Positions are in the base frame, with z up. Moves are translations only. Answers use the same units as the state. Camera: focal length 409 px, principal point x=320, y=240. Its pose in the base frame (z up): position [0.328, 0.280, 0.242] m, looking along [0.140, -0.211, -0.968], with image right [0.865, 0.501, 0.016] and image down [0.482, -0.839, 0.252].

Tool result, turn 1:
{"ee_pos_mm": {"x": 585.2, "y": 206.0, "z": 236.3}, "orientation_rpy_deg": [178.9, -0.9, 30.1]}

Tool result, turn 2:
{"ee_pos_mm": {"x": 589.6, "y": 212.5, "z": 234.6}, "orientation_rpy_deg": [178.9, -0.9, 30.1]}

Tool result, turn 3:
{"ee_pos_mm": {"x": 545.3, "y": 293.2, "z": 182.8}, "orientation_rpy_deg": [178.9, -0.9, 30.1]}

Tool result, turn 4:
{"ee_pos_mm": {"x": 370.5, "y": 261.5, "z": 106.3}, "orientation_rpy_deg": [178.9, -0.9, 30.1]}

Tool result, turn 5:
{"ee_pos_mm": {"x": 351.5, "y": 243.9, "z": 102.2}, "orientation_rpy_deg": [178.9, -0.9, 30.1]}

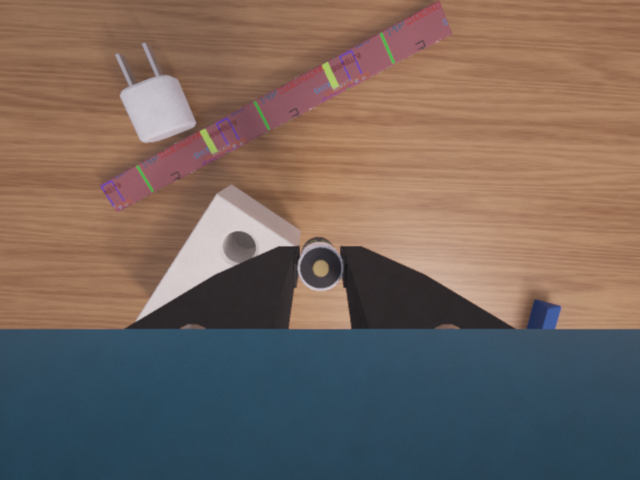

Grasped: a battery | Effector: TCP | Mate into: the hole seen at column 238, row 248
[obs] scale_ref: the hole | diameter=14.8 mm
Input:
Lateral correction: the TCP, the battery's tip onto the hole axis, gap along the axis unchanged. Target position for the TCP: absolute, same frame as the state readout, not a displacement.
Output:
{"x": 320.8, "y": 227.4, "z": 102.2}

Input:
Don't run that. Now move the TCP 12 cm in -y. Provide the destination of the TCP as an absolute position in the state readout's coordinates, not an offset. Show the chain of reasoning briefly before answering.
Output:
Now at {"x": 351.5, "y": 243.9, "z": 102.2}
Move by {"x": 0.0, "y": -120.0, "z": 0.0}
x: 351.5 + 0.0 = 351.5
y: 243.9 - 120.0 = 123.9
z: 102.2 + 0.0 = 102.2
Answer: {"x": 351.5, "y": 123.9, "z": 102.2}
